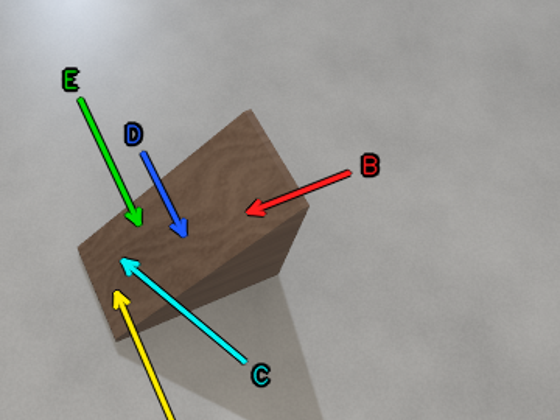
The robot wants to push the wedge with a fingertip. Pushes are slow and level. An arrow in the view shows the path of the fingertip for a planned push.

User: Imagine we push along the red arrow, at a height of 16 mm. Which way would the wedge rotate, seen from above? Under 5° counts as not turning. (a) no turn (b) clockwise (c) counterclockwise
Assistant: a
